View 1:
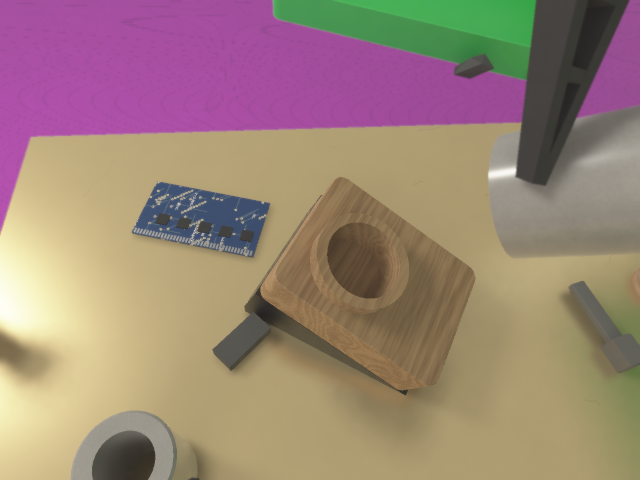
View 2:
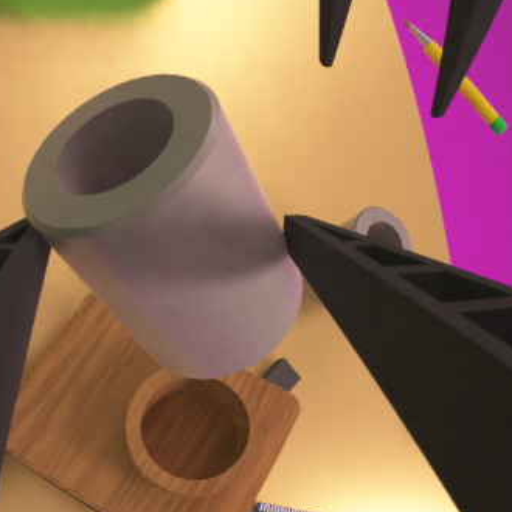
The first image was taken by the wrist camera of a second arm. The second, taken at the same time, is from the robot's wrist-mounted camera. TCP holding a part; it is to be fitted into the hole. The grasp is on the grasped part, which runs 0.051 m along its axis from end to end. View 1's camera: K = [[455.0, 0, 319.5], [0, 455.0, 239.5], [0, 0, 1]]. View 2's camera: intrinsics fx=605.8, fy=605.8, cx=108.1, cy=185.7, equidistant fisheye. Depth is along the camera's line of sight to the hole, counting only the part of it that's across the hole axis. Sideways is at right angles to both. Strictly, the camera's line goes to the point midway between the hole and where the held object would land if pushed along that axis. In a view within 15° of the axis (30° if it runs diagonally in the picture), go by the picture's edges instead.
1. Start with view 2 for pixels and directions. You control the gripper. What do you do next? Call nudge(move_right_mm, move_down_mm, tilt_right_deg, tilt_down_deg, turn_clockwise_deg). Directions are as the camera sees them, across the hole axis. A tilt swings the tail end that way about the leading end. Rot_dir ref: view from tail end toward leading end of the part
nudge(6.4, 10.8, 29, 13, 0)
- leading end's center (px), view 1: (511,196)
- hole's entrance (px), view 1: (364,259)
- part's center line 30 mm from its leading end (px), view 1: (624,182)
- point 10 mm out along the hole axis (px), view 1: (373,252)
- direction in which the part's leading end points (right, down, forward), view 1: [-0.76, 0.07, 0.65]
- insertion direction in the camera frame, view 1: [-0.35, 0.37, 0.86]
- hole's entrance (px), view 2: (195,426)
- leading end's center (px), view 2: (218,301)
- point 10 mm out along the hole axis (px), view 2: (199,421)
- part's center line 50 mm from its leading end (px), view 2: (116,148)
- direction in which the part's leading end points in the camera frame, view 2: [0.48, 0.66, 0.58]
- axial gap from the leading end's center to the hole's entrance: 92.2 mm
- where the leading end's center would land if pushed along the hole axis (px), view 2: (177,398)
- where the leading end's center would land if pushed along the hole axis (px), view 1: (378,281)
